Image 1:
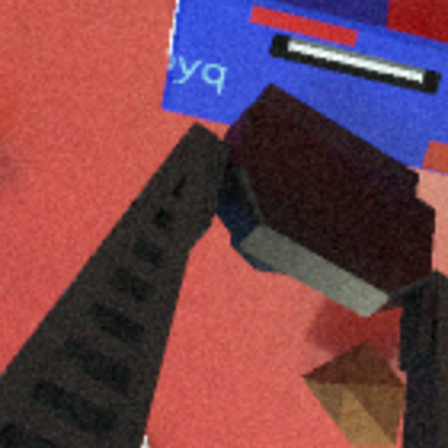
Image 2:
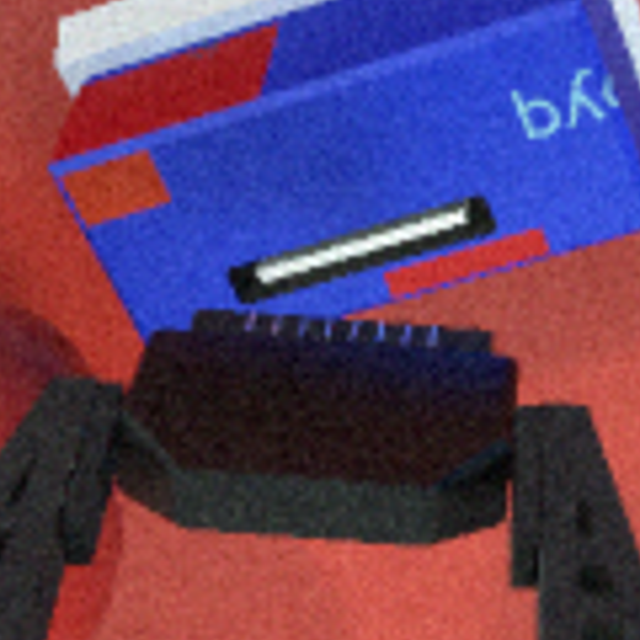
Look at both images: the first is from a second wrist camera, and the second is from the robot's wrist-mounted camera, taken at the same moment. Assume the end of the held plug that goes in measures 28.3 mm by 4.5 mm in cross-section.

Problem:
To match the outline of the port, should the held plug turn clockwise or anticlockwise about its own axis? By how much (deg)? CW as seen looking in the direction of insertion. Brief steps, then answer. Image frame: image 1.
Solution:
Across its leading end, its midline runs from (262, 89) to (412, 181)
Matched to the port, that would run from (249, 115) to (428, 158)
So it's rolled about 23° clockwise
Answer: Anticlockwise, 23°
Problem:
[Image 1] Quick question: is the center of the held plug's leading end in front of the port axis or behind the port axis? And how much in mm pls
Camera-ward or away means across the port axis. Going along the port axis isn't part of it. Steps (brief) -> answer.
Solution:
Image 1: leading end at (339, 137), port at (356, 64)
Image 2: leading end at (344, 338), port at (360, 250)
Let g be the gap along the axis, d the offset away from image 1's camera, and s the offset to the right in image 1
s ≈ -0.9 mm
In image 1 it looks 11.4 mm out along the axis: 0.55 g + 0.84 d = 11.4
In image 2 it looks 8.4 mm out along the axis: 0.53 g - 0.68 d + 0.5 s = 8.4
Solving: g = 18.5 mm, d = 1.4 mm
Answer: Behind, 1.4 mm
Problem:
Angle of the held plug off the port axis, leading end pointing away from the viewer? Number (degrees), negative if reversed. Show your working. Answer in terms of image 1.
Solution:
Leading end at (339, 137)
20 mm back along its center line: (323, 227)
If it were straight, that would be at (327, 220)
The difference has a component of 8.2 px away from the viewer
At about 5.35 px/mm, that's 8.2 / 5.35 = 1.5 mm
Its back end leans asin(1.5 / 20) = 4° that way, so its leading end points toward the viewer
Answer: -4
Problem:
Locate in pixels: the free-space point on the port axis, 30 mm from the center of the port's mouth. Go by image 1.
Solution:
(340, 176)
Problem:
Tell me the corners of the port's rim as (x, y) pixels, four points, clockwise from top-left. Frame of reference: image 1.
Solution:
(273, 32), (443, 73), (435, 96), (268, 55)
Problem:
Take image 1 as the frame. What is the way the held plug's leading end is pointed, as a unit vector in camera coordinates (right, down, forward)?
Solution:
[0.05, -0.68, 0.73]
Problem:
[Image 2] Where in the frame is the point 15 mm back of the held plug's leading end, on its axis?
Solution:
(324, 421)
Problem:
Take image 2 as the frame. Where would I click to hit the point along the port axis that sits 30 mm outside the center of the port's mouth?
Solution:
(330, 423)
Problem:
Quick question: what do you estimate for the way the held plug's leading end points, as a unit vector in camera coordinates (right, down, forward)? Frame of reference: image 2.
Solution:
[0.04, -0.50, 0.86]
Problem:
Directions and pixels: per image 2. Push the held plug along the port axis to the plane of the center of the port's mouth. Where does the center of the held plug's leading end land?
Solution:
(361, 237)
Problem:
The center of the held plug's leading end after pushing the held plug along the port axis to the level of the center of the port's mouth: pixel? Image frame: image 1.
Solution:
(349, 70)
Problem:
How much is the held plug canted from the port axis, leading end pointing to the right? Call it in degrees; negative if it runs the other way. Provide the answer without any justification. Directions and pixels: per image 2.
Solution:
2
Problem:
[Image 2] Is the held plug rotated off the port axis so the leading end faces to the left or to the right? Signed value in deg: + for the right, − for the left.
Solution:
2
